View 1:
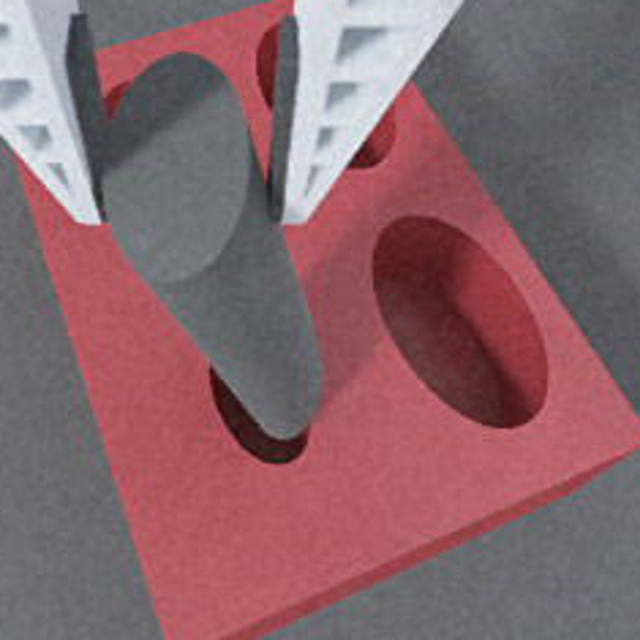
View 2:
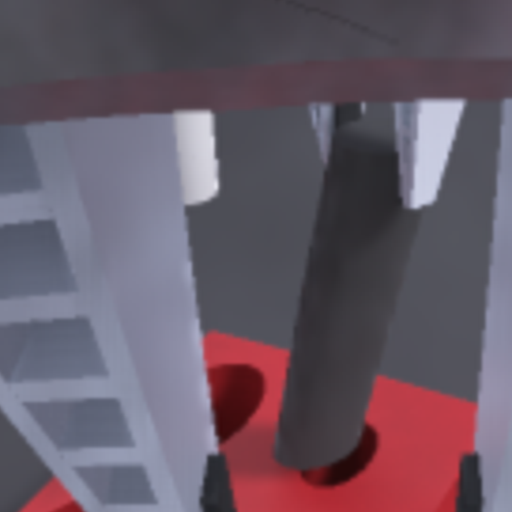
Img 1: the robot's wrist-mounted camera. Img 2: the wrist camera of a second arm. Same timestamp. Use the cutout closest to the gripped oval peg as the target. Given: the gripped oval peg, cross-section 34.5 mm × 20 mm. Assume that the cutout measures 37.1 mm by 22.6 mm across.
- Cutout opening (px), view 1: (259,391)
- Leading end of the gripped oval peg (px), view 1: (281,367)
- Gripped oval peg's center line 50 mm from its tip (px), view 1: (249,303)
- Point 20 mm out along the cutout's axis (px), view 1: (262,363)
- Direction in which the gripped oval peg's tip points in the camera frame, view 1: [0.18, 0.46, 0.87]
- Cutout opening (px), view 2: (339,453)
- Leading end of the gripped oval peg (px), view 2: (317,442)
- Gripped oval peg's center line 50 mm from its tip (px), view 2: (344,322)
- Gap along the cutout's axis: 4 mm
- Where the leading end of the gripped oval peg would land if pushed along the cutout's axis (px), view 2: (318,451)
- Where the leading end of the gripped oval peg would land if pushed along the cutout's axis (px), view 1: (280,372)

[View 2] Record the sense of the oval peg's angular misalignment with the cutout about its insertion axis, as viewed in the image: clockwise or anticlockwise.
clockwise

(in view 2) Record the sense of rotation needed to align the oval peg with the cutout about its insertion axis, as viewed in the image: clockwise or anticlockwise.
anticlockwise

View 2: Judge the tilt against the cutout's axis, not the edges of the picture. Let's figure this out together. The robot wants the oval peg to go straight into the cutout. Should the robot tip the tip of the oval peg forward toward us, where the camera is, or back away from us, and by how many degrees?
Forward toward us, 5.2 degrees.

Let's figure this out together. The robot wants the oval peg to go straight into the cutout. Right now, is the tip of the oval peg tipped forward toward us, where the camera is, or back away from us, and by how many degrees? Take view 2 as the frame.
Back away from us, 5.2 degrees.

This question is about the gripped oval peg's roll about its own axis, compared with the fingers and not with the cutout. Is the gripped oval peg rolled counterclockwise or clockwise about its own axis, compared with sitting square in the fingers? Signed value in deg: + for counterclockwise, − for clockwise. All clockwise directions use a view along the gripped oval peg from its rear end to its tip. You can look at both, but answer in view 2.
0.6

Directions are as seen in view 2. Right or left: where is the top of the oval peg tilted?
right

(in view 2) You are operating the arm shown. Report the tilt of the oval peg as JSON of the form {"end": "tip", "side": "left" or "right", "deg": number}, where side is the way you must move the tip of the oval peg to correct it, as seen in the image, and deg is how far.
{"end": "tip", "side": "right", "deg": 11.3}
